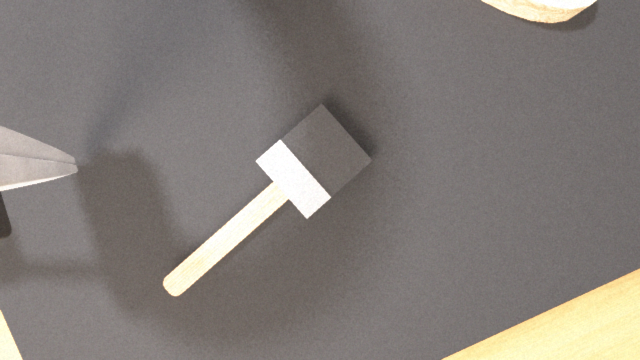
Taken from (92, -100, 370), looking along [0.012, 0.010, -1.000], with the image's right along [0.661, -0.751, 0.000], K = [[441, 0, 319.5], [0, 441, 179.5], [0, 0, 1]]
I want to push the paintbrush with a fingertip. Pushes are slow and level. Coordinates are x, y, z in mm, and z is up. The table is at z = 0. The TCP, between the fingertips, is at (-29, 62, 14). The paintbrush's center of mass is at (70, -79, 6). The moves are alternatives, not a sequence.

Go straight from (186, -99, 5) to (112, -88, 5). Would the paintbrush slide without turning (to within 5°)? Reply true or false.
true

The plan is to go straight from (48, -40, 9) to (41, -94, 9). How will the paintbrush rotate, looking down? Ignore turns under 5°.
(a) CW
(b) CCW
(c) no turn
b

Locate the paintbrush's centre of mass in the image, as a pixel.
(282, 189)

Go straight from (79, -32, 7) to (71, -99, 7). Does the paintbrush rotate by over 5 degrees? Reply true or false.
true

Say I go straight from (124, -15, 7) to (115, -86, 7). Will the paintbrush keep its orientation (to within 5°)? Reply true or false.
false

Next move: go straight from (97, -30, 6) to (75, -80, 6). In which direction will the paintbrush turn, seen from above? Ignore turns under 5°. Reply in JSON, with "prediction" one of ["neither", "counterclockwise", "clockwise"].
{"prediction": "clockwise"}
